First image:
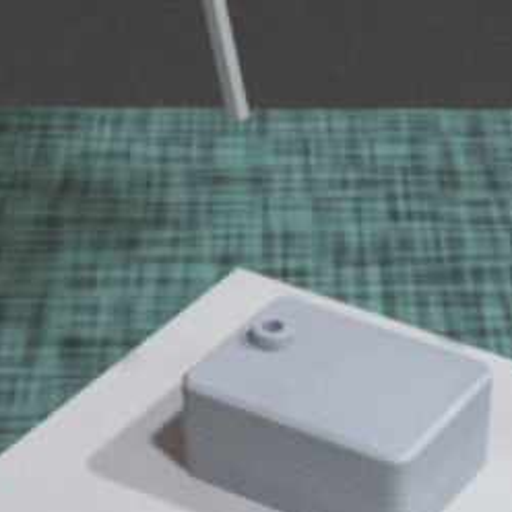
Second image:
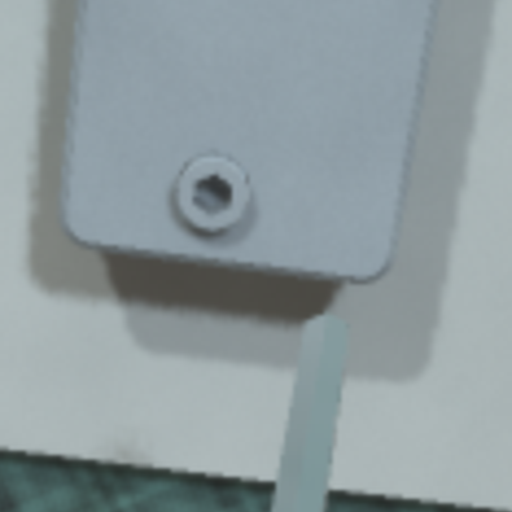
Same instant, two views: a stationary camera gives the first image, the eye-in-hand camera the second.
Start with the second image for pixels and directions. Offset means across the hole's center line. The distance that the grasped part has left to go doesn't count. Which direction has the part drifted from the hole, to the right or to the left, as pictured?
It has drifted to the right.
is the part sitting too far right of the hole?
yes
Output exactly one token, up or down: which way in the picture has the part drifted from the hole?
down
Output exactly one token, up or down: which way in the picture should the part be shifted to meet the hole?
up
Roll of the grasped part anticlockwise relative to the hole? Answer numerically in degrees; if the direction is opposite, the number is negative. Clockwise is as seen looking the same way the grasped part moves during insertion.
8
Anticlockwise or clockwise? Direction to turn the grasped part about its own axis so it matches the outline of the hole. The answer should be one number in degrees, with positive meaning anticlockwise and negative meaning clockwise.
-8
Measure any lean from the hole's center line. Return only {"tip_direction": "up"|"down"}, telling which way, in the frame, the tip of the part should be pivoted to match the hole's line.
{"tip_direction": "down"}
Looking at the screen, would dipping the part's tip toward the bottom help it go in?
Yes
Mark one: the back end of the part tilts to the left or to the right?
left
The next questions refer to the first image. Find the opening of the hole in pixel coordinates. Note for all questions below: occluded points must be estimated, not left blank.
(272, 325)
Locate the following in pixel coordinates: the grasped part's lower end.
(239, 118)
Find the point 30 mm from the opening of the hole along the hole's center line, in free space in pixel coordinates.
(270, 211)
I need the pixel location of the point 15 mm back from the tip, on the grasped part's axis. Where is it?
(223, 46)
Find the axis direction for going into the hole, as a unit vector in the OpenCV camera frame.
[-0.03, 0.75, 0.66]
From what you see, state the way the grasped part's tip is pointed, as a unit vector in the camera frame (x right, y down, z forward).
[0.17, 0.87, 0.47]
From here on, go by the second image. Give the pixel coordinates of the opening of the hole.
(212, 195)
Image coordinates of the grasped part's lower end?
(327, 332)
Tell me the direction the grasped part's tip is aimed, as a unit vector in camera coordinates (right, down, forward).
[0.12, -0.64, 0.76]
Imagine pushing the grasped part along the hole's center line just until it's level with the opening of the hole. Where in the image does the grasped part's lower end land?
(306, 203)
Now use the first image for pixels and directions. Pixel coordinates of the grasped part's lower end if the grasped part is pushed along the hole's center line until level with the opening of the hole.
(246, 351)
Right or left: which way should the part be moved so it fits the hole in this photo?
right
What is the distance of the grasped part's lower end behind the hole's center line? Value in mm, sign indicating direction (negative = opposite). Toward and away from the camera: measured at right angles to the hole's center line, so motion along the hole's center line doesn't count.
-10.3
